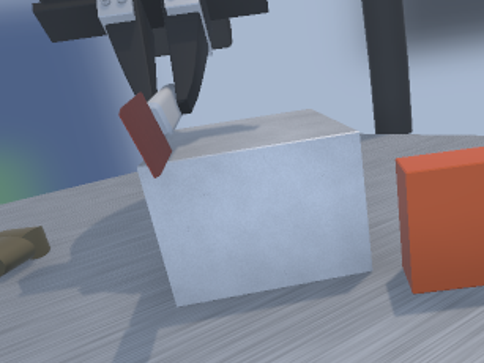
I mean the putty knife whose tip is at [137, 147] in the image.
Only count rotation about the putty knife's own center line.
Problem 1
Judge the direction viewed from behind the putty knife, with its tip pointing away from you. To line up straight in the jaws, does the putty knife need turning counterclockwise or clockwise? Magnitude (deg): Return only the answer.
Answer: counterclockwise, 13.7°
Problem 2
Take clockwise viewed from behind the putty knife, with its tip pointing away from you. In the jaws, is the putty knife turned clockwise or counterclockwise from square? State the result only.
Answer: clockwise
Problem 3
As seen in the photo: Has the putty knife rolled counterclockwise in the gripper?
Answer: yes
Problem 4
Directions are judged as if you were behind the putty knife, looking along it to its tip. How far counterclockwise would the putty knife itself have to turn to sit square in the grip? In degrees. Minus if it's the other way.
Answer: 13.7
